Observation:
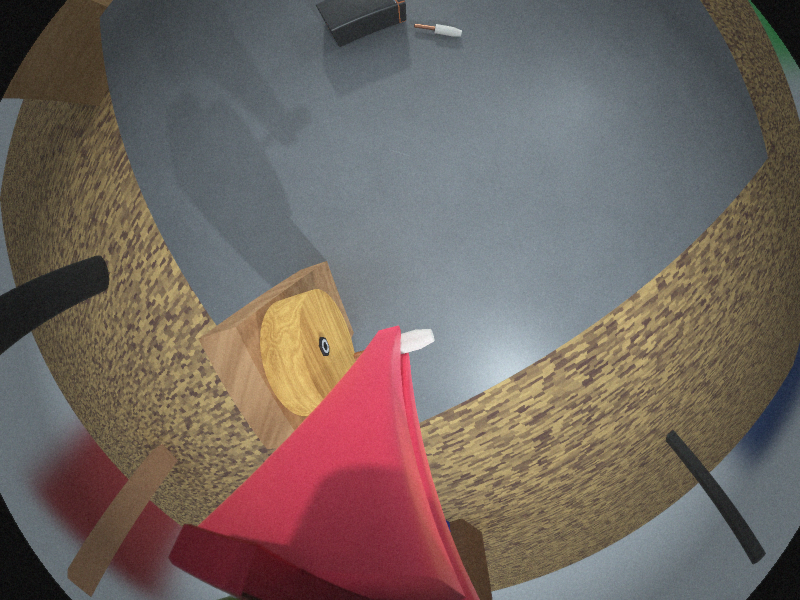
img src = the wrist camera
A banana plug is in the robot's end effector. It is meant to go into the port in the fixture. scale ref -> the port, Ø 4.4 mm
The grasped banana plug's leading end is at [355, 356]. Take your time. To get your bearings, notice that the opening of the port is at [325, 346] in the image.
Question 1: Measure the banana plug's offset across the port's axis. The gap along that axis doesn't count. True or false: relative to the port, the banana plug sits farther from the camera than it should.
True
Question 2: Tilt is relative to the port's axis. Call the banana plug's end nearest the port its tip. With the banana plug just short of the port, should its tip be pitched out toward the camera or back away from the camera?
Out toward the camera
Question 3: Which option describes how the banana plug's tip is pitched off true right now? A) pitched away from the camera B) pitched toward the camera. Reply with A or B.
A
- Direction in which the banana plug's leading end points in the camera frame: [-0.93, 0.30, 0.20]
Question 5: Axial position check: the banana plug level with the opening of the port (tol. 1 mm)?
No
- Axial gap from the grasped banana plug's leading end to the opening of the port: 11.2 mm
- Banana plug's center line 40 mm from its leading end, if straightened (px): [433, 337]
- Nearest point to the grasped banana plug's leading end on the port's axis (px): [346, 341]
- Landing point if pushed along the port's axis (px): [335, 361]
